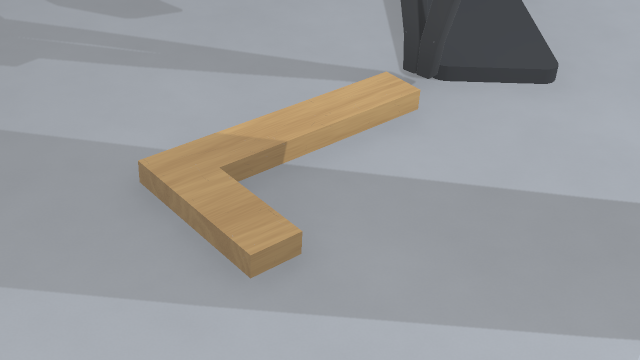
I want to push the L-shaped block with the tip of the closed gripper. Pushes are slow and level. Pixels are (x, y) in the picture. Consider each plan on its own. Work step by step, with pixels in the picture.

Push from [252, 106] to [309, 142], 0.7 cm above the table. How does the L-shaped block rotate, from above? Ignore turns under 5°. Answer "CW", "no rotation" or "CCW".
Center of mass: [276, 153]
Looking along the push, its line passes 1.7 cm left of the center of mass.
Pushing on the left turns it clockwise.
Answer: CW

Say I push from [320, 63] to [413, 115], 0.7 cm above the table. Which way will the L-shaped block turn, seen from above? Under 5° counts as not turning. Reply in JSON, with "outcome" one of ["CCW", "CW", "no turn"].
Center of mass: [276, 153]
Looking along the push, its line passes 7.8 cm left of the center of mass.
Pushing on the left turns it clockwise.
Answer: {"outcome": "CW"}
